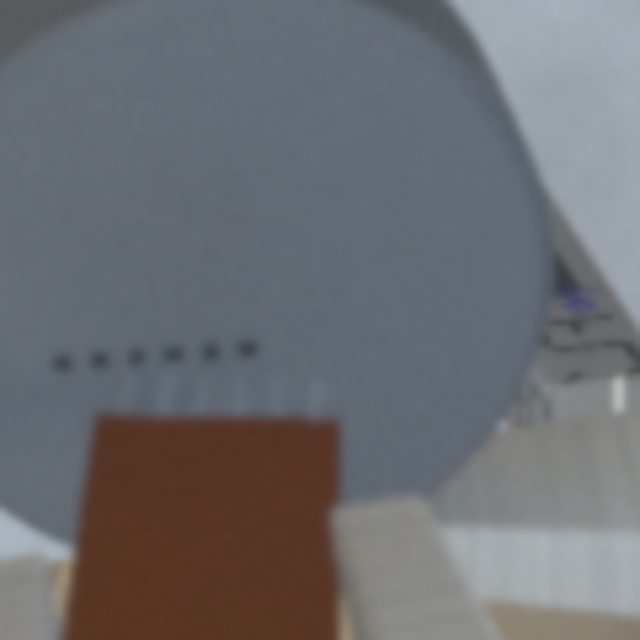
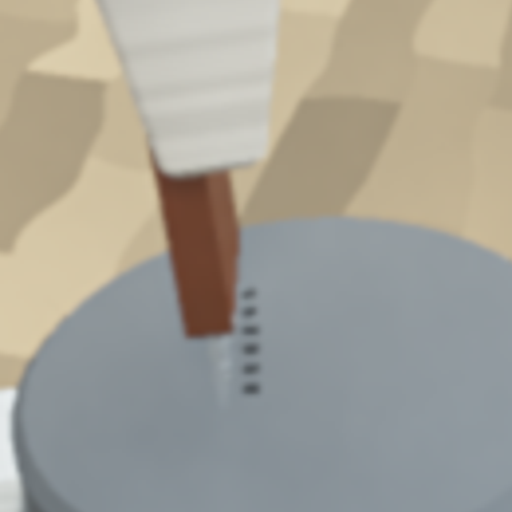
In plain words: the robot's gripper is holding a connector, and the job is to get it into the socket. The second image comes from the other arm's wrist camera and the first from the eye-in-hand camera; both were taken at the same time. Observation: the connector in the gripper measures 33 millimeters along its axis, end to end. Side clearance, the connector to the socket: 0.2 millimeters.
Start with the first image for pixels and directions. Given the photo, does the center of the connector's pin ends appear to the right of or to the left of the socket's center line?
right

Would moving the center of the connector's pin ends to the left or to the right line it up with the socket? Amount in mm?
left, 4.3 mm

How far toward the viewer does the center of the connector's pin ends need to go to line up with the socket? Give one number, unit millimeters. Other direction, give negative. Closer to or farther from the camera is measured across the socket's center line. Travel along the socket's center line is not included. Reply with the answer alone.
2.0

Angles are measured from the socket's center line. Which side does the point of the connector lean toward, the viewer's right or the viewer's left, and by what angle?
The viewer's right, 8°

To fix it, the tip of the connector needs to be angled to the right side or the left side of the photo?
It needs to be angled to the left side.

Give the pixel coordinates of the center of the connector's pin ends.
(222,380)

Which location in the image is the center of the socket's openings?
(155,357)

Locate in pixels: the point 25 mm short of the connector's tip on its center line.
(204,607)

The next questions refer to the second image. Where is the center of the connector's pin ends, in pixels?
(228,363)

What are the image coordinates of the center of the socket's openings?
(249,338)

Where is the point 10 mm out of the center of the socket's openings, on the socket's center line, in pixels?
(234,233)

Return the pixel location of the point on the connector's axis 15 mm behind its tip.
(196,186)

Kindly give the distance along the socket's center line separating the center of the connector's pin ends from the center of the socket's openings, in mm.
1.1 mm

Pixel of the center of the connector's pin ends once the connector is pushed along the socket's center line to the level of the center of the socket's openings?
(230,374)

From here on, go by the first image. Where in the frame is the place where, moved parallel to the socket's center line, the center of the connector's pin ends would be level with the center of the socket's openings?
(220,372)
